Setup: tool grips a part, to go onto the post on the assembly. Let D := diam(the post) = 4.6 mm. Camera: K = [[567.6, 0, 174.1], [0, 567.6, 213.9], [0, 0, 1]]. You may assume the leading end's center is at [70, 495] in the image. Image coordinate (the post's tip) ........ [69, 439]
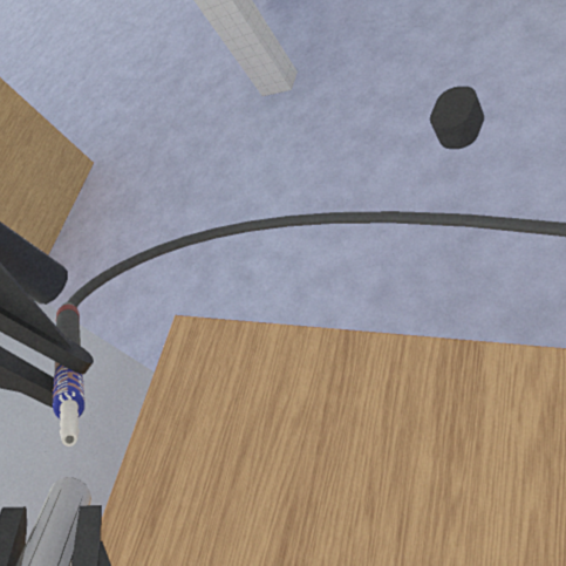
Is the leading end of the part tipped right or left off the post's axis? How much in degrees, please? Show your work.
Leading end at [70, 495]
10 mm back along its center line: [57, 529]
If it were straight, that would be at [71, 530]
The difference has a component of 13.3 px left
At about 5.41 px/mm, that's 13.3 / 5.41 = 2.5 mm
Its tail end leans asin(2.5 / 10) = 14° that way, so its leading end points right
Answer: 14° right

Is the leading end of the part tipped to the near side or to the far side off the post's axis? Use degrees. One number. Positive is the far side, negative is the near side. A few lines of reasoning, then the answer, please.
Leading end at [70, 495]
10 mm back along its center line: [57, 529]
If it were straight, that would be at [71, 530]
The difference has a component of 1.8 px to the near side
At about 4.68 px/mm, that's 1.8 / 4.68 = 0.4 mm
Its tail end leans asin(0.4 / 10) = 2° that way, so its leading end points to the far side
Answer: 2
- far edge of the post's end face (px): [69, 446]
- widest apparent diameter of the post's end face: 15 px
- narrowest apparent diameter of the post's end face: 13 px
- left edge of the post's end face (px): [61, 440]
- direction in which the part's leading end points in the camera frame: [0.06, -0.14, 0.99]
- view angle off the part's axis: 36°
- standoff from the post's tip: 17.6 mm
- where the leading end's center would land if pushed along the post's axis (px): [69, 447]
